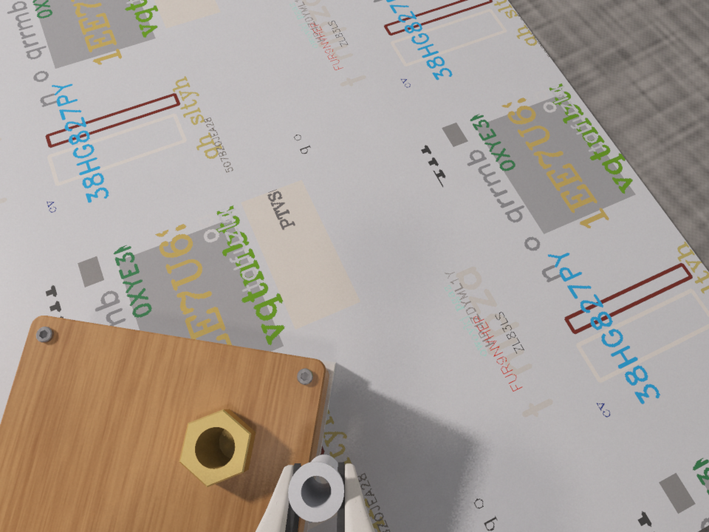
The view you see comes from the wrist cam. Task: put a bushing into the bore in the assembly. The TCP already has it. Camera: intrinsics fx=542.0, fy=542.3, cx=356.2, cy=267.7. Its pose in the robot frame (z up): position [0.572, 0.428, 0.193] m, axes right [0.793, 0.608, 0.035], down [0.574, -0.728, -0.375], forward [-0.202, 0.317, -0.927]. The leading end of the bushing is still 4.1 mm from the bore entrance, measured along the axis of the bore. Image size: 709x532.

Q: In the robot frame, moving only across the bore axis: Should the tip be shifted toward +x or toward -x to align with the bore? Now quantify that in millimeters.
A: -x, 26.0 mm

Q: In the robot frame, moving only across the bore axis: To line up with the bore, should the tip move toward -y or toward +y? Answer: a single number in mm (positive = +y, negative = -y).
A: -13.3

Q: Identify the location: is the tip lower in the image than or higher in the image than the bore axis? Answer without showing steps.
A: Lower

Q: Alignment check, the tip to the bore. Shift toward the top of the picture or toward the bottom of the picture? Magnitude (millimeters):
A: Up, 5.4 mm

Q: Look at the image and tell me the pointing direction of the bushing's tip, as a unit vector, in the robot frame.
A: [-0.07, 0.12, -0.99]

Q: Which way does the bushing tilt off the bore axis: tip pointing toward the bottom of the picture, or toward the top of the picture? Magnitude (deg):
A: 0°

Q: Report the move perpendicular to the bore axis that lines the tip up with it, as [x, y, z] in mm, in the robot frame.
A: [-26.0, -13.3, 0.1]

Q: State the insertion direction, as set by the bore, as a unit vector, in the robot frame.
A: [-0.07, 0.12, -0.99]
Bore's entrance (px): (214, 447)
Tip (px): (323, 471)
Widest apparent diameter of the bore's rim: 43 px
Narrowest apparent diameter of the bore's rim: 39 px
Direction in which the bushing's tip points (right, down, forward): [-0.01, 0.25, 0.97]
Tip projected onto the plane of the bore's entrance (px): (324, 469)
